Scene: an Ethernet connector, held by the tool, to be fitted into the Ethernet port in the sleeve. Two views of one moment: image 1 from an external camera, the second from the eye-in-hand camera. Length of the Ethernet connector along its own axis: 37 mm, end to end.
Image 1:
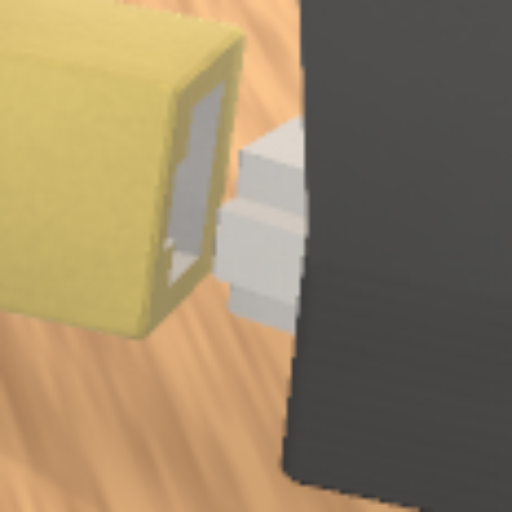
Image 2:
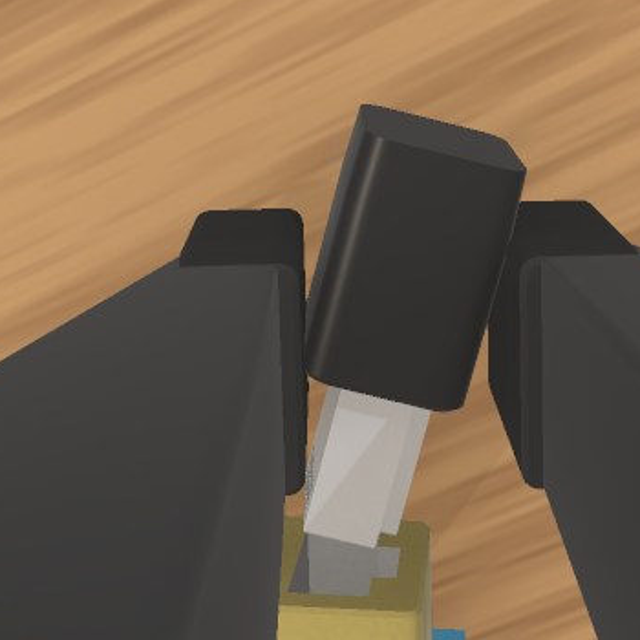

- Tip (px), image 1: (259, 213)
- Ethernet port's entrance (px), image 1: (196, 183)
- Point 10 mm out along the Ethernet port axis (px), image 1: (347, 214)
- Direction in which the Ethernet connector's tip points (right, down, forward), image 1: [-0.75, -0.28, 0.60]
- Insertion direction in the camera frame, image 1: [-0.90, -0.21, 0.38]
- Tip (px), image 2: (337, 510)
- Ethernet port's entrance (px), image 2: (336, 559)
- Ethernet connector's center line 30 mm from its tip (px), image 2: (419, 209)
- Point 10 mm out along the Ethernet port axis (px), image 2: (333, 458)
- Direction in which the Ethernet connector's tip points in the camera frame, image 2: [-0.24, 0.96, 0.15]
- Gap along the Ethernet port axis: 4 mm
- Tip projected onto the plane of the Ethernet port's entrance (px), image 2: (339, 554)
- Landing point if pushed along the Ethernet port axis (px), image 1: (193, 199)

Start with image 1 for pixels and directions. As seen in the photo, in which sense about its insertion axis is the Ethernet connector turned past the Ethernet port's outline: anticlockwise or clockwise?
anticlockwise

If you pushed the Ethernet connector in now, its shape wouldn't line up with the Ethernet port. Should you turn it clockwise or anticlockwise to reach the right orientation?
Turn it clockwise.

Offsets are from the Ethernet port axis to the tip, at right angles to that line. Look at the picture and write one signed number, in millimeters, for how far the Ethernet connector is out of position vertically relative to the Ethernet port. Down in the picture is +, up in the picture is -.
+1 mm

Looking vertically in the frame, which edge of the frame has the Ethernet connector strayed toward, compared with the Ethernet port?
The bottom edge

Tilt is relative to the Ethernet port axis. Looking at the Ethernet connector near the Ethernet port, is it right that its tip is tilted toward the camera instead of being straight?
No

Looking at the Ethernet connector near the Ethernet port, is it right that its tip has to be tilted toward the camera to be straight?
Yes

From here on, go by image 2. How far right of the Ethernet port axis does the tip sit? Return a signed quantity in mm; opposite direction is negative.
0

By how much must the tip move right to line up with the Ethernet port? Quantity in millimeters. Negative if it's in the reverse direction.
0
